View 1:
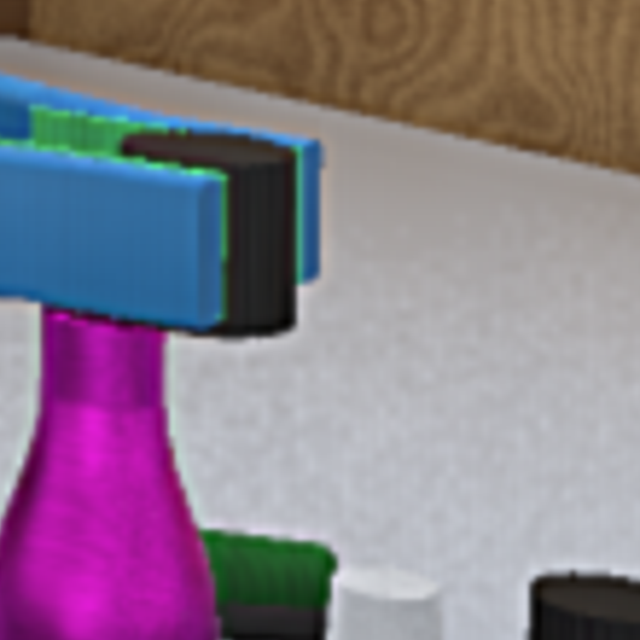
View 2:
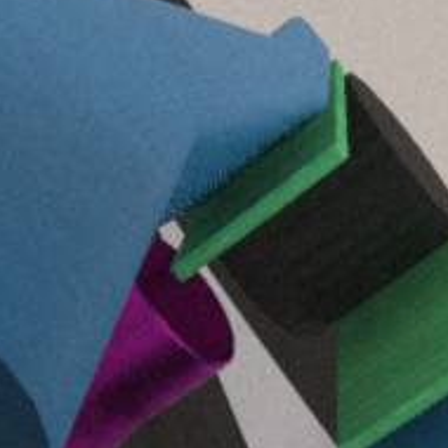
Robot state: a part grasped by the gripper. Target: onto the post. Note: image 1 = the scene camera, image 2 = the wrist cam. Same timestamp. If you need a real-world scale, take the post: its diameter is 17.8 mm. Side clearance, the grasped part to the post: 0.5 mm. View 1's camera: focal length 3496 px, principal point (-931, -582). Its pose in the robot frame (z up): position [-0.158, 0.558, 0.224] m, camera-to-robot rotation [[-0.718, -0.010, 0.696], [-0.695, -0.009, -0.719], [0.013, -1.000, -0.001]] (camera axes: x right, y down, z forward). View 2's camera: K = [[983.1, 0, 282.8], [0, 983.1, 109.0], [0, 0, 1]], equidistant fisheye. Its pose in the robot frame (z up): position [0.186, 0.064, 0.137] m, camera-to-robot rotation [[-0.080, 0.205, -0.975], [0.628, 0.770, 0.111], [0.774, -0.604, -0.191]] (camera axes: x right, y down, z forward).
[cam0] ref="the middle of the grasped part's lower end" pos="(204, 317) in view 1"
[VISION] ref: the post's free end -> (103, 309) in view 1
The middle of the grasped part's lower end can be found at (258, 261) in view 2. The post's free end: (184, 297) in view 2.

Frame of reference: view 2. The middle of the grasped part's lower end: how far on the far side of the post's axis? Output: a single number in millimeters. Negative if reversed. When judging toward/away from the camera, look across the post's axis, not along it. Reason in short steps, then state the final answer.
View 2: leading end at (258, 261), post at (184, 297)
View 1: leading end at (204, 317), post at (103, 309)
Let g be the gap along the axis, d the offset away from view 2's camera, and s the offset downward in view 2
s ≈ 1.7 mm
In view 2 it looks 10.3 mm out along the axis: 0.93 g + 0.38 d = 10.3
In view 1 it looks 13.7 mm across the axis (right is positive): 0.77 d - 0.64 s = 13.7
Solving: g = 3.2 mm, d = 19.2 mm
Answer: +19.2
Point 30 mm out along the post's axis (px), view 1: (106, 103)
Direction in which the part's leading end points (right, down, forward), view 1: [-0.01, 1.00, 0.00]
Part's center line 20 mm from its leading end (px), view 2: (382, 169)
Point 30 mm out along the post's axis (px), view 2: (402, 135)
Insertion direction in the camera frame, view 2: [-0.77, 0.60, 0.19]
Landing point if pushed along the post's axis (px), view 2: (238, 275)
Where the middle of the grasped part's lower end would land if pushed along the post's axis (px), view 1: (204, 340)
